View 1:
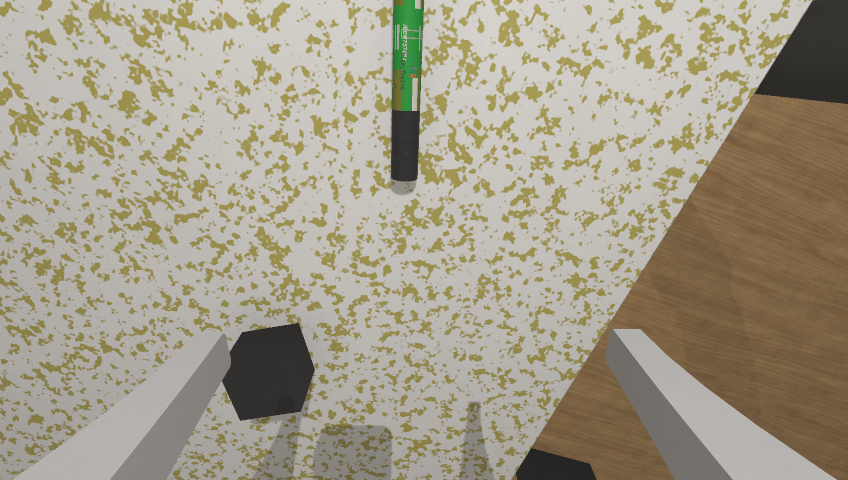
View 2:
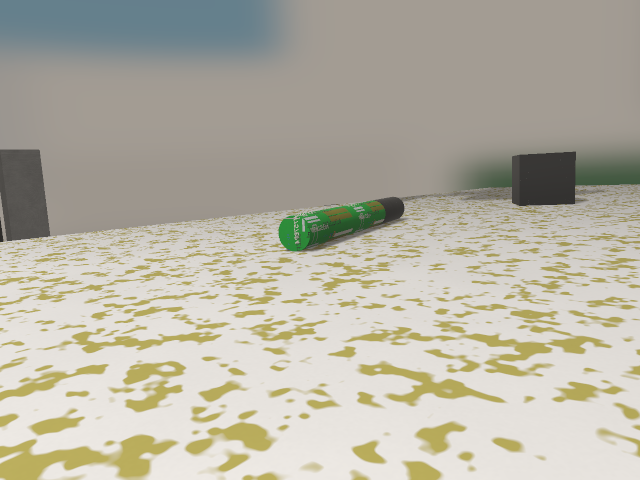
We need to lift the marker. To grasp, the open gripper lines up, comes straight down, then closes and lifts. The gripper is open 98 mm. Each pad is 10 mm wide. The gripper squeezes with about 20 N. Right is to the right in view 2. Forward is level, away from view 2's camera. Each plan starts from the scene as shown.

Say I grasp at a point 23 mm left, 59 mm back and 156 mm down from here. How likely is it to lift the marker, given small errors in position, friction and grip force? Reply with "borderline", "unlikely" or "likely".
unlikely

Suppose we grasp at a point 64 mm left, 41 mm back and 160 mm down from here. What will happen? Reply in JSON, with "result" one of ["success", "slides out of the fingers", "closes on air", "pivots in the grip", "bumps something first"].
{"result": "bumps something first"}

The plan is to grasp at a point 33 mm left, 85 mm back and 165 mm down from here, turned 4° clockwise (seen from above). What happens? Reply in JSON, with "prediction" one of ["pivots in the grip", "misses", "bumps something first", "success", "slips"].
{"prediction": "success"}

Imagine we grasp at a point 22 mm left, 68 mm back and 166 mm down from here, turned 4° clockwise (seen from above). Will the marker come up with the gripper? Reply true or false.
true

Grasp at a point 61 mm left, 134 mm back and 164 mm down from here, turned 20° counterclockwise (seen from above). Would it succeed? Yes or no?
No

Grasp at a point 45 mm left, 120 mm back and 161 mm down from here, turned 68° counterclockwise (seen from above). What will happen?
It slips out as the fingers close.

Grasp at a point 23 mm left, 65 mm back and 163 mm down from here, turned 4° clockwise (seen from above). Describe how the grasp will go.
It's held firmly, and lifts cleanly.

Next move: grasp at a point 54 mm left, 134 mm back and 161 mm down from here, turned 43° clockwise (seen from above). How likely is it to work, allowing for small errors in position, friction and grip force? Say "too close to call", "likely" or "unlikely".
unlikely

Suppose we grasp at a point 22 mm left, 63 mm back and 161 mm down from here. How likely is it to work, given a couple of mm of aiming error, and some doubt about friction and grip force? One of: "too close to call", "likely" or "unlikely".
too close to call

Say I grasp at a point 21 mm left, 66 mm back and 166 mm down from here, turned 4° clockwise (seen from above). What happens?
It's held firmly, and lifts cleanly.

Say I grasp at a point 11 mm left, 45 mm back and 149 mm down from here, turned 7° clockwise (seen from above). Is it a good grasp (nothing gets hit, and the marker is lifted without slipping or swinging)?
No.

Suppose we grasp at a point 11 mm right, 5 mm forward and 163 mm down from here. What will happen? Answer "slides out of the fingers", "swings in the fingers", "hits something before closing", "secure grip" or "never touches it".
never touches it
